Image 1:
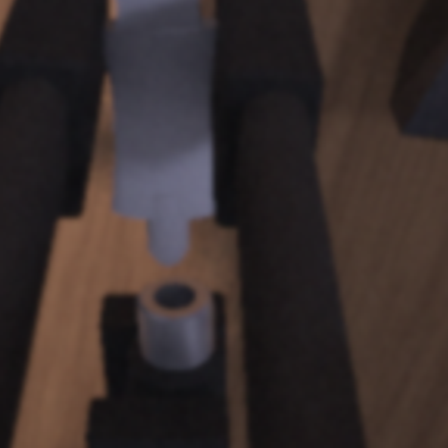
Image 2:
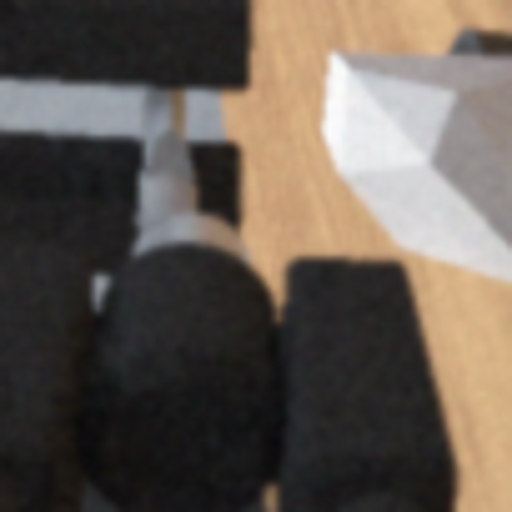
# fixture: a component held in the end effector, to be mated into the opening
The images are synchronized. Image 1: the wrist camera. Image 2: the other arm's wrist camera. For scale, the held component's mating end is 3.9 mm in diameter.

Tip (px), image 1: (168, 257)
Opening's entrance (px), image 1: (174, 296)
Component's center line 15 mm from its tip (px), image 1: (163, 137)
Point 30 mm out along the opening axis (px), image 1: (164, 46)
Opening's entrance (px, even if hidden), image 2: (191, 267)
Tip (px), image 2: (168, 232)
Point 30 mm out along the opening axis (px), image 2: (200, 121)
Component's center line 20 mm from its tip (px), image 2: (165, 136)
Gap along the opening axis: 6.7 mm
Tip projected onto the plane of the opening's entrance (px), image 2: (164, 271)
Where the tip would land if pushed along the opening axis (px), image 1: (170, 306)
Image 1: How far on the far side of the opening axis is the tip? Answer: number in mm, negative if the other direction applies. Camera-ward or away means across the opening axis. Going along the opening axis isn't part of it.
-1.6
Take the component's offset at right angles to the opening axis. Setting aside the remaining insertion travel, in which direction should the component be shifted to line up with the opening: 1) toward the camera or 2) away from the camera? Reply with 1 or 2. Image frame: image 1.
2
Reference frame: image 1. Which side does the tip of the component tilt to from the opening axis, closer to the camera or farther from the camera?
Farther
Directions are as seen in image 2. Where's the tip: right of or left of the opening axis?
Left
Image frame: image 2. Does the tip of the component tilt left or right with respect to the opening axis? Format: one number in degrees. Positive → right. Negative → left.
3
